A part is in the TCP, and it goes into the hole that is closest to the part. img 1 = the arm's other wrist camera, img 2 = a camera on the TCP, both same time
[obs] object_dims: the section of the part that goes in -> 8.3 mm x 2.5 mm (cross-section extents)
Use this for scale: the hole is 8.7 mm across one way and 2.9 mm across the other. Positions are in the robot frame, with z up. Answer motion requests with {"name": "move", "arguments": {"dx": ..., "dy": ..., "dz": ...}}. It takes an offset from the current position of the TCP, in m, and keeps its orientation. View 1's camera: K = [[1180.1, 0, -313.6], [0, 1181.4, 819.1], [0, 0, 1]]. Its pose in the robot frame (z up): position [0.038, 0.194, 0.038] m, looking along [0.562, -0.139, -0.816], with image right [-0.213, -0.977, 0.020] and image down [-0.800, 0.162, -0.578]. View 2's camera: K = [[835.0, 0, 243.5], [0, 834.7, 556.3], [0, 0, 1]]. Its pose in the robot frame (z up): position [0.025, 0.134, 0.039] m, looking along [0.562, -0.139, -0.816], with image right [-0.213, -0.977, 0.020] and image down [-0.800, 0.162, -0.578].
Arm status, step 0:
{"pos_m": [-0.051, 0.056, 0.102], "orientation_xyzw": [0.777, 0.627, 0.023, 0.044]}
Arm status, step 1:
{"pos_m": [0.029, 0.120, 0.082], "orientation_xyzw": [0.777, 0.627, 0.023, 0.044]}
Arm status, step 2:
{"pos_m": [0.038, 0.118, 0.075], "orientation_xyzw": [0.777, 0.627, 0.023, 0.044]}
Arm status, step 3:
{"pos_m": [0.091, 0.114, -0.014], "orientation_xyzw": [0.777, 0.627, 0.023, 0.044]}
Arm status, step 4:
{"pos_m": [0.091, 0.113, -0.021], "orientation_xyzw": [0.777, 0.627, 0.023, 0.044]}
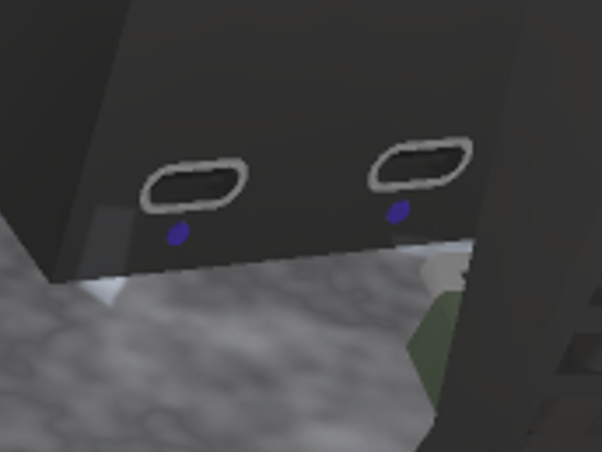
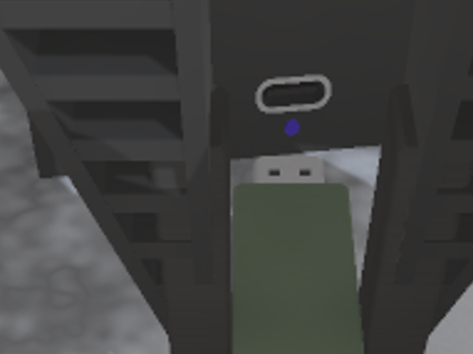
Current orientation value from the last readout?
[0.777, 0.627, 0.023, 0.044]
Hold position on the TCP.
{"name": "move", "arguments": {"dx": 0.000, "dy": 0.000, "dz": 0.000}}
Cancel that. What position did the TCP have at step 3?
[0.091, 0.114, -0.014]
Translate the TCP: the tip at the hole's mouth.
{"name": "move", "arguments": {"dx": 0.015, "dy": -0.004, "dz": 0.001}}
